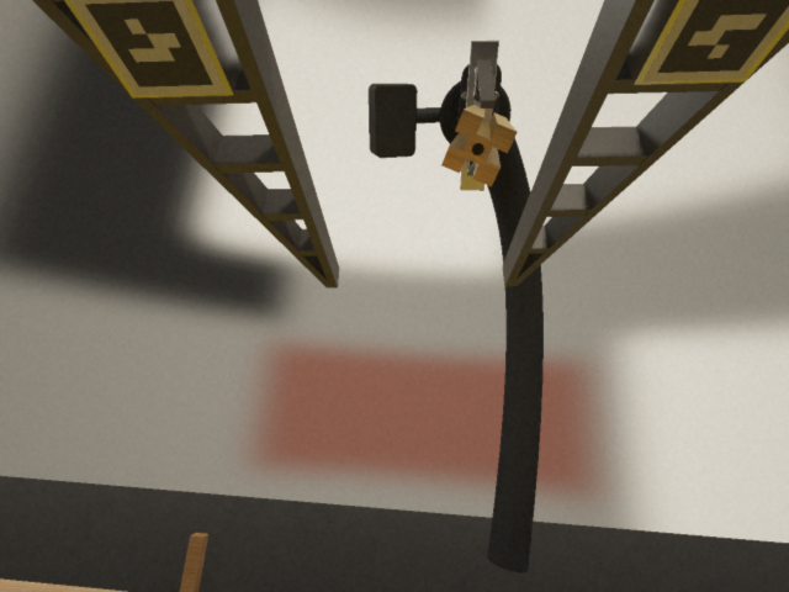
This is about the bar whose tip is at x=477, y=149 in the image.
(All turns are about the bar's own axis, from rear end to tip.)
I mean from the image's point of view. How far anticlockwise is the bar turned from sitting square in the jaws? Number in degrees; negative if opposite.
-20
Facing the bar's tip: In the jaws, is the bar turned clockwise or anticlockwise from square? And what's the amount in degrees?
20 degrees clockwise
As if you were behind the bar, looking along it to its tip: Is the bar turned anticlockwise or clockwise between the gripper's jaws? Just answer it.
Anticlockwise
